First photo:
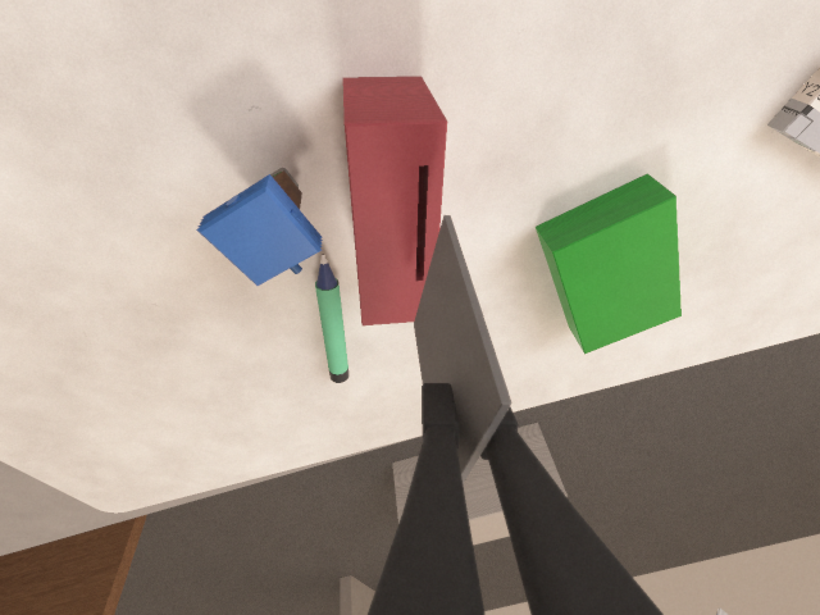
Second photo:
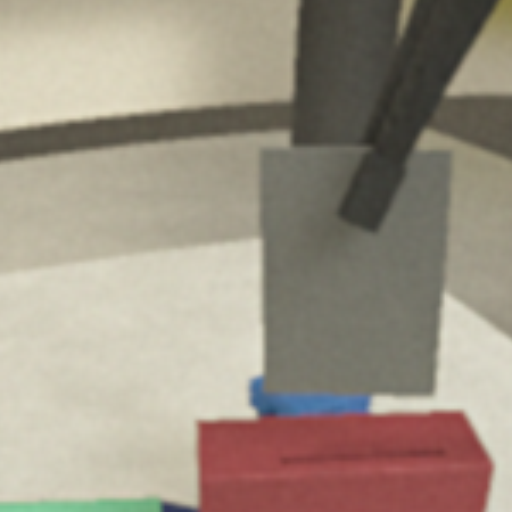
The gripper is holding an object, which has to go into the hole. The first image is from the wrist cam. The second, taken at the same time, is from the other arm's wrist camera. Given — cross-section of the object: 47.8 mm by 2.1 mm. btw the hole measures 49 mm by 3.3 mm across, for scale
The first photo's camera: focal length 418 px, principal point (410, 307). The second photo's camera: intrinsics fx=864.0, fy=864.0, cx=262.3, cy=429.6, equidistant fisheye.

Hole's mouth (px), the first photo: (421, 229)
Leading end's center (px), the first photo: (429, 275)
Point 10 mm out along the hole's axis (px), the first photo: (425, 243)
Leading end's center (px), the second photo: (349, 394)
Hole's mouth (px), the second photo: (364, 456)
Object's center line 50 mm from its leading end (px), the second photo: (354, 220)
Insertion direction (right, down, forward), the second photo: [-0.01, 0.85, 0.52]
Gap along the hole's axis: 21 mm
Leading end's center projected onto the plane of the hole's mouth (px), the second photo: (345, 457)
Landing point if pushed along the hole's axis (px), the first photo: (421, 242)

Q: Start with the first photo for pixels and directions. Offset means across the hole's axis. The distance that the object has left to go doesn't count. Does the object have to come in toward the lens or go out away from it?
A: in

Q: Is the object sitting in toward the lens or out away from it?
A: out

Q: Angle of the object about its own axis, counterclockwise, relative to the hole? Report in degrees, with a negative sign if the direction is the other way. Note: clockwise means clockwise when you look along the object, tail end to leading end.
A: -10

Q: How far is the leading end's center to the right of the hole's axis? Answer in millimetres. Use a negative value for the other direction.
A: -1

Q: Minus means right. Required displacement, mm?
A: -1 mm

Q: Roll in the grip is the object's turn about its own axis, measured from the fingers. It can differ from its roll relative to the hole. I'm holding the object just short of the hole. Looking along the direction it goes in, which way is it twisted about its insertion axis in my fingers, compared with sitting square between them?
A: Clockwise

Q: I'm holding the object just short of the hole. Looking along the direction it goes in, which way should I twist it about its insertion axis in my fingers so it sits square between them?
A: Counterclockwise

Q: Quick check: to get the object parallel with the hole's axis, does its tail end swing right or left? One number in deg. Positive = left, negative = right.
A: -2

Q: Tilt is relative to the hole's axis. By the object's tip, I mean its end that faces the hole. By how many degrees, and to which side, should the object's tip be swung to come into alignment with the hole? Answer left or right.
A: 2 degrees, left

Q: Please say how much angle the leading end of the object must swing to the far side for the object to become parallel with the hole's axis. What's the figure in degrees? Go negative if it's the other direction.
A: 1

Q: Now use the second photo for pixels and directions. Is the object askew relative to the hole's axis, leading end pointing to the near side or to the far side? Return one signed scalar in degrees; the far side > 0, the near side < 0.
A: -1
